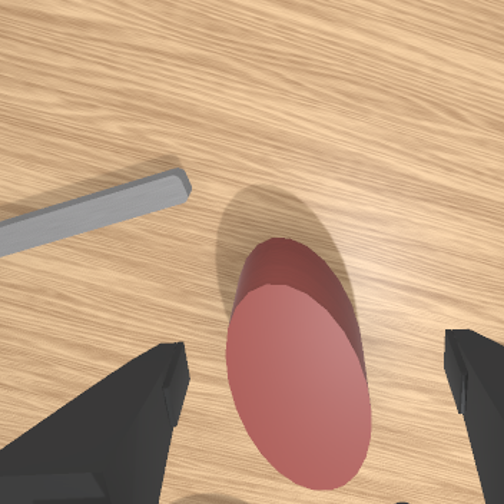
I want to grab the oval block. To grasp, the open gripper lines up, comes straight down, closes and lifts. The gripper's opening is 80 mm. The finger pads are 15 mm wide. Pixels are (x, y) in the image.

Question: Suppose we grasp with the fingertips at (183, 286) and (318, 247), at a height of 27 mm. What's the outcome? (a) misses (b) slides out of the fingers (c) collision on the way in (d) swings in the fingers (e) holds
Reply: b
